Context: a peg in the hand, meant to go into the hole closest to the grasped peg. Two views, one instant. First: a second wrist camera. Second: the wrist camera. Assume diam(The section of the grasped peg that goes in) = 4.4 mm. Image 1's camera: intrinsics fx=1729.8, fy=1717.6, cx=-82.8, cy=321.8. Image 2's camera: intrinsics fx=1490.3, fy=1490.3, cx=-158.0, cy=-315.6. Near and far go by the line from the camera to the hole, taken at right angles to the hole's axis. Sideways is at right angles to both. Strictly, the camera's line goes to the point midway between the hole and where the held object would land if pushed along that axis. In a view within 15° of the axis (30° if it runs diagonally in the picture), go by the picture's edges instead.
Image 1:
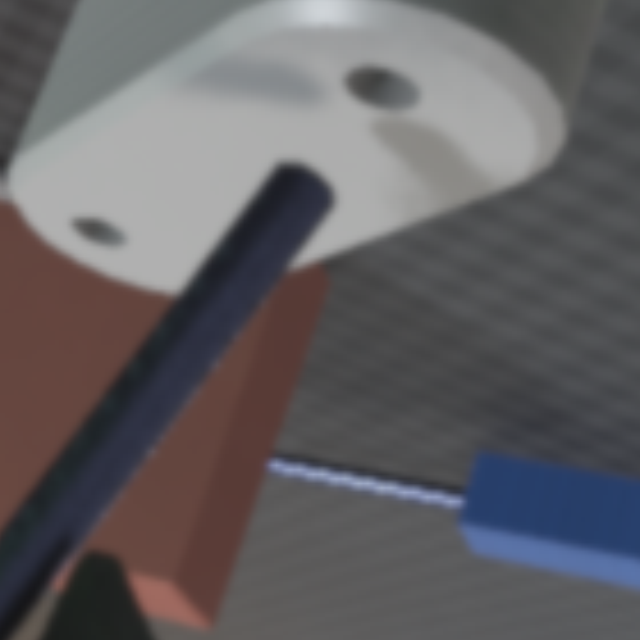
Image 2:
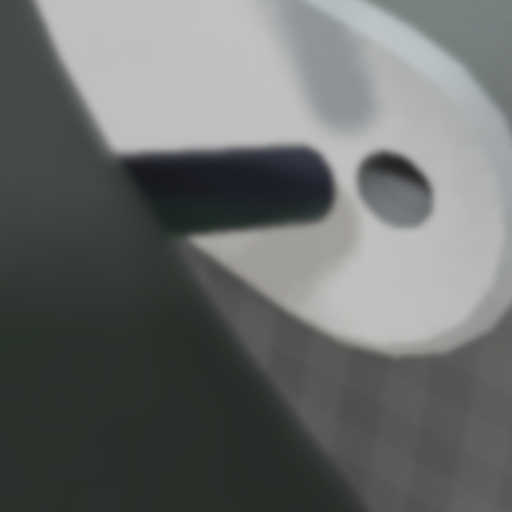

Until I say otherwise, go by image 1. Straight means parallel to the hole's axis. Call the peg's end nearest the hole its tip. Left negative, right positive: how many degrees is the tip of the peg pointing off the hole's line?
17°
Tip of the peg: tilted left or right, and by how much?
Right by 17°
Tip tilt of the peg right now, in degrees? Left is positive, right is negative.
-17°
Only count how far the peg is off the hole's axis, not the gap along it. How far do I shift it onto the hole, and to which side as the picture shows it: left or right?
2.3 mm to the right
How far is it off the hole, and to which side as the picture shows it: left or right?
2.3 mm to the left
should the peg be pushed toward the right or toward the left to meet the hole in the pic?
toward the right
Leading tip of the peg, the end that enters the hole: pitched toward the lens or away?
Toward the lens
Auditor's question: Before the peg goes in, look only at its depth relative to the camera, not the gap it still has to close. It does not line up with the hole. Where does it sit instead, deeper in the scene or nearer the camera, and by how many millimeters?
Deeper in the scene, 2.3 mm
